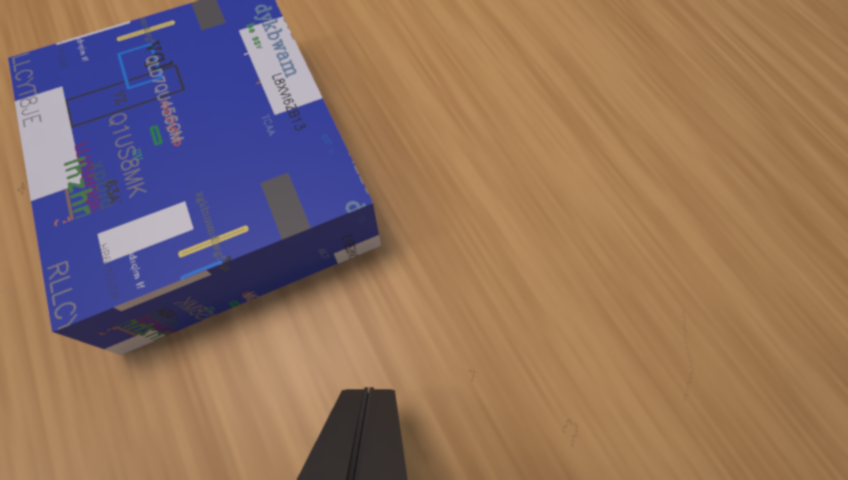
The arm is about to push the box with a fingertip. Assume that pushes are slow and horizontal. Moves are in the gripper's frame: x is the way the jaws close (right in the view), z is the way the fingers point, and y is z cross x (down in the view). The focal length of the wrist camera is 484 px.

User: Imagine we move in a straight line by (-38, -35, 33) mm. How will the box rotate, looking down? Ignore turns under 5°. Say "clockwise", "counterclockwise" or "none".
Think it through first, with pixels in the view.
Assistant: The push goes from (369, 399) to (220, 186).
In the view, it goes mostly up.
The center of mass is at (198, 153). Projected to the push's height, it's at (194, 147).
The push's line passes through the center of mass.
Pushing up, through the center of mass, slides it with almost no turn.
Answer: none

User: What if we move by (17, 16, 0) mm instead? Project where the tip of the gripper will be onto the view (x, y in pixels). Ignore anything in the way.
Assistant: (451, 465)
